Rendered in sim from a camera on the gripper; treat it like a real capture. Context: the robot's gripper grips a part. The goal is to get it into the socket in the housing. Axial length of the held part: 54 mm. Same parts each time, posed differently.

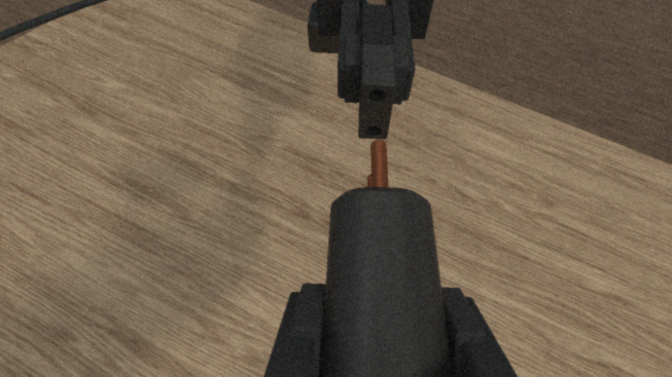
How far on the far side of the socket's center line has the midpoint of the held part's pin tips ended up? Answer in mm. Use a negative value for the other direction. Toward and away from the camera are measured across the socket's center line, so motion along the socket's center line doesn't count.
0.1
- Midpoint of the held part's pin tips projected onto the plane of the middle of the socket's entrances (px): (375, 114)
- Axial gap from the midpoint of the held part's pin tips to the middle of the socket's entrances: 17.0 mm

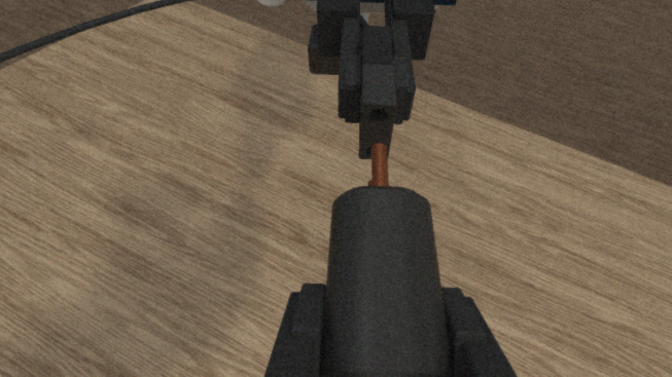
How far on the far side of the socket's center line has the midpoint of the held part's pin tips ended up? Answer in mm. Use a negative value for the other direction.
0.0
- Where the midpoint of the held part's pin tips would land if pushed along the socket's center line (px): (376, 134)
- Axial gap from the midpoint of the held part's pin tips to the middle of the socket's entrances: 11.7 mm

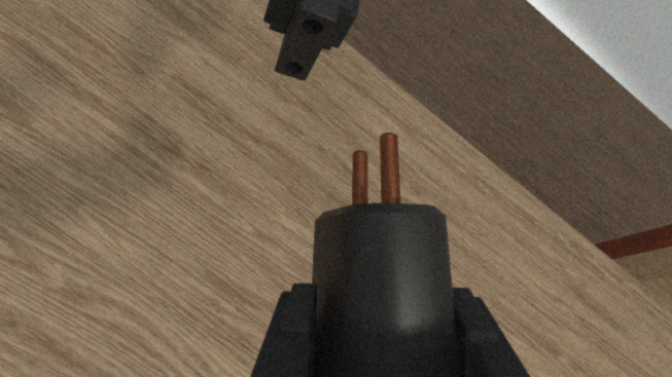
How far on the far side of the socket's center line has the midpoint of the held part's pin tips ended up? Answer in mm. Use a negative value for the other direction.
5.4
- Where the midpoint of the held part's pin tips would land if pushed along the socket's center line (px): (377, 71)
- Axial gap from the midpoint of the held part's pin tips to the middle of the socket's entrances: 25.1 mm

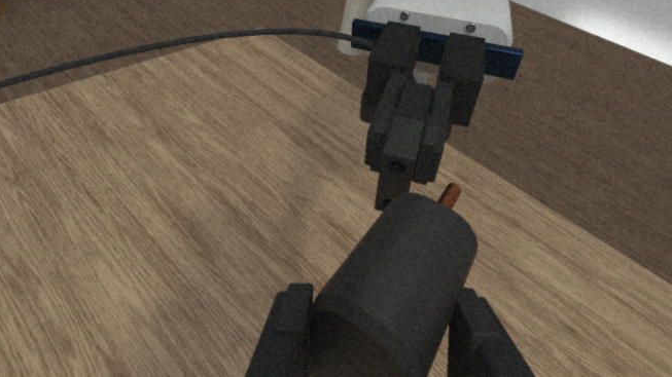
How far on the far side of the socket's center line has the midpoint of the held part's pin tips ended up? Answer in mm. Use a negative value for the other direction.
2.1
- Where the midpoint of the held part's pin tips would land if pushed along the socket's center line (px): (447, 205)
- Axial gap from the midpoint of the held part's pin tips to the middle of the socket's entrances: 2.1 mm

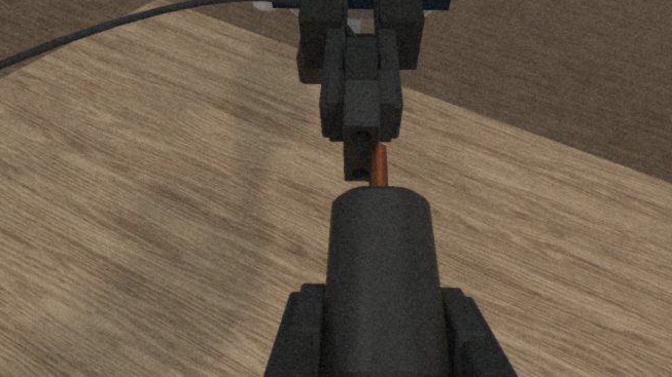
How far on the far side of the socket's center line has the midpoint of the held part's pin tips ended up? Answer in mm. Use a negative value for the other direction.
2.8
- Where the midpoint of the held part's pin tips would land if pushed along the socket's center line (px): (376, 161)
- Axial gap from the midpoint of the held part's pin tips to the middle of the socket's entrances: 1.3 mm

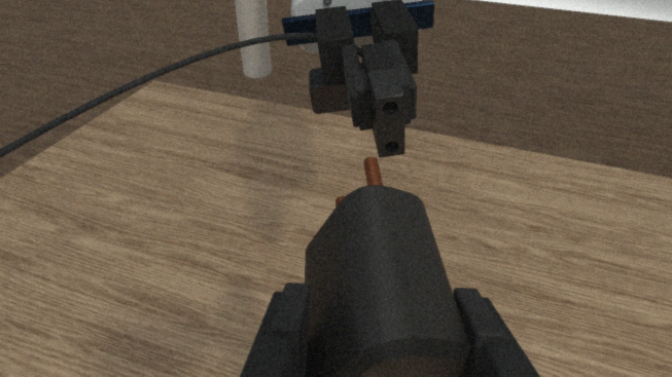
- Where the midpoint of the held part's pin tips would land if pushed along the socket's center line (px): (348, 134)
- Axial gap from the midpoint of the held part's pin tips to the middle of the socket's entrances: 21.9 mm

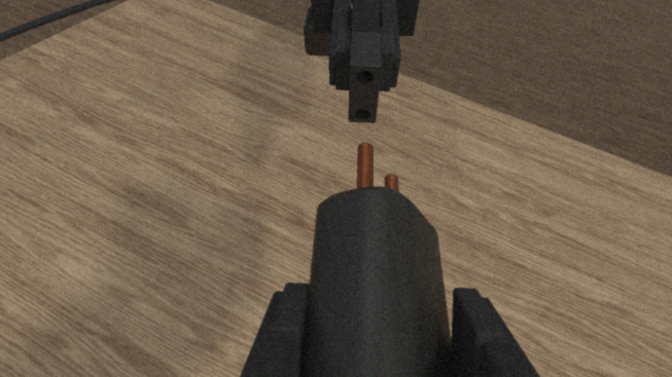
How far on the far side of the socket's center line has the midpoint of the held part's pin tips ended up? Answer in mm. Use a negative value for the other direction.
0.2
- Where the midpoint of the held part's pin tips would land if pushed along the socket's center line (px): (377, 97)
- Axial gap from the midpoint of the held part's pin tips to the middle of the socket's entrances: 26.7 mm
